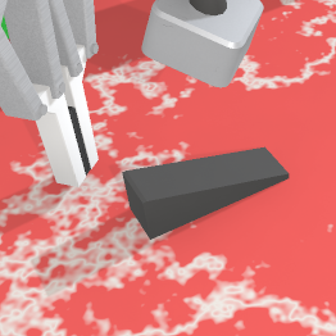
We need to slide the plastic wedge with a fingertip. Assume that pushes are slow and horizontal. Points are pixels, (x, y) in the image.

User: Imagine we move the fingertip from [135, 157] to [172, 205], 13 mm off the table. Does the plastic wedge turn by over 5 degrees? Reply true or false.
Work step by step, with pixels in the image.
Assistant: In the image, it goes mostly down.
The center of mass is at [191, 188]. Projected to the push's height, it's at [190, 180].
The push's line passes left of the center of mass.
Pushing down, left of the center of mass, turns it counterclockwise.
Answer: true
